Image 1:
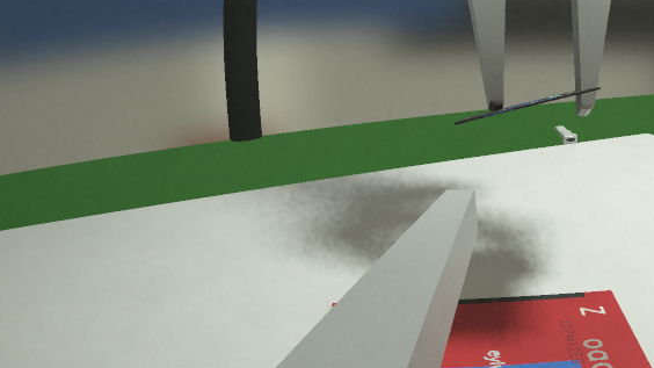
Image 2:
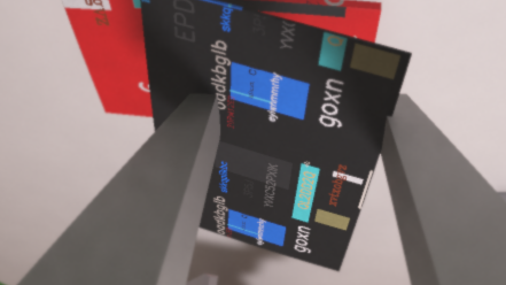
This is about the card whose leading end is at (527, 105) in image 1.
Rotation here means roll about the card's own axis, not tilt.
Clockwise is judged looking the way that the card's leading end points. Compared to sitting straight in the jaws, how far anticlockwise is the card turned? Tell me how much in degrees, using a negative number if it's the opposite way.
-16

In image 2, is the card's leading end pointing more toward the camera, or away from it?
away

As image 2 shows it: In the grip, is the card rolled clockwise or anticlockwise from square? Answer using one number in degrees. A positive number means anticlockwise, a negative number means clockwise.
-16
